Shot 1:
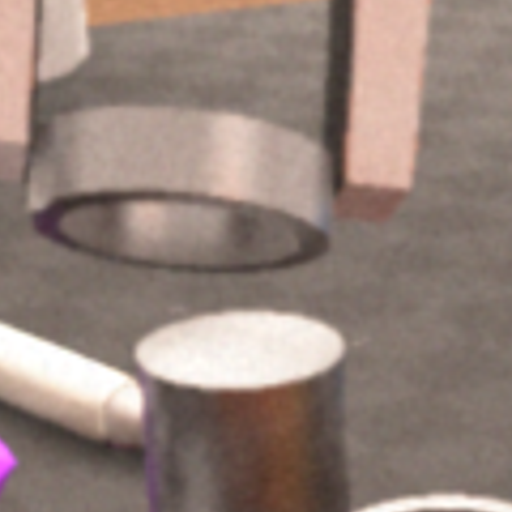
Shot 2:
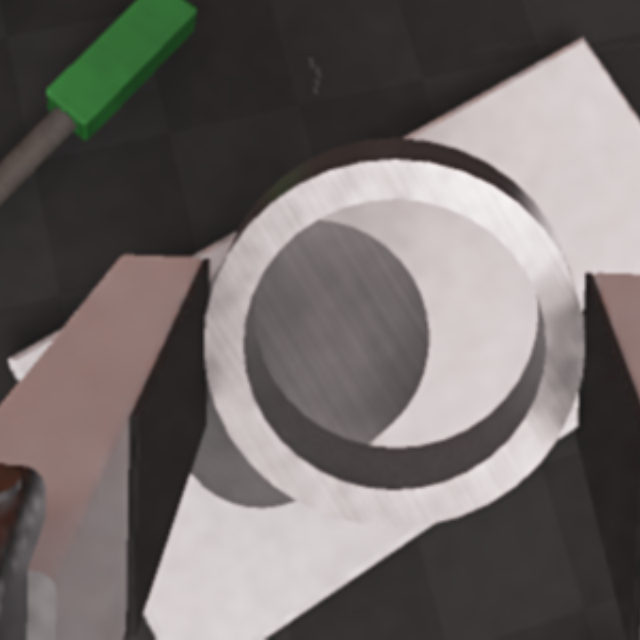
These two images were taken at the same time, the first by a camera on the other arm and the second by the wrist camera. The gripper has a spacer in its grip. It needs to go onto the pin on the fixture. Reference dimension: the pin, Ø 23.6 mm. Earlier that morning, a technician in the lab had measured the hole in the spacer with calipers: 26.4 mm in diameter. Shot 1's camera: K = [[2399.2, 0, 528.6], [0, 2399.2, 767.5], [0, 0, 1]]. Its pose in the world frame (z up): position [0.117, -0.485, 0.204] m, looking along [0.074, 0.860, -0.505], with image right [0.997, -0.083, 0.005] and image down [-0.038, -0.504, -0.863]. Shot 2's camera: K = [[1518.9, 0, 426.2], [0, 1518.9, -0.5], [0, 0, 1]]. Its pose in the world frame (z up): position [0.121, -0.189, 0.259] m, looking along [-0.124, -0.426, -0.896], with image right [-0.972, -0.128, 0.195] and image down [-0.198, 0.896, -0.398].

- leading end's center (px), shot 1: [180, 235]
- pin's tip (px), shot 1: [240, 348]
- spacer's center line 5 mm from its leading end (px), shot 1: [182, 191]
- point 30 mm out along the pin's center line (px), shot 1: [224, 83]
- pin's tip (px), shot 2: [314, 333]
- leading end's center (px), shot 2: [396, 311]
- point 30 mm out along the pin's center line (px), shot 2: [361, 260]
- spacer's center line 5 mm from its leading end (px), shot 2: [395, 330]
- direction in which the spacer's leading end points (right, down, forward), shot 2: [-0.01, -0.13, 0.99]
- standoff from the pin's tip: 13.5 mm
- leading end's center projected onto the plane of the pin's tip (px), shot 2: [372, 340]
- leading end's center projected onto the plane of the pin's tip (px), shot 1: [188, 351]
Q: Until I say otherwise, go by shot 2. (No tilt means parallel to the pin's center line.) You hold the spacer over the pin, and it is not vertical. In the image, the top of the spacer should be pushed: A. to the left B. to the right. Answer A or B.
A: B
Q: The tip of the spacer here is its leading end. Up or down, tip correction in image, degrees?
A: Down 31°
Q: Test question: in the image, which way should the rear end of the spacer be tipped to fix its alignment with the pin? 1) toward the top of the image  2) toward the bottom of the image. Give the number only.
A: 1
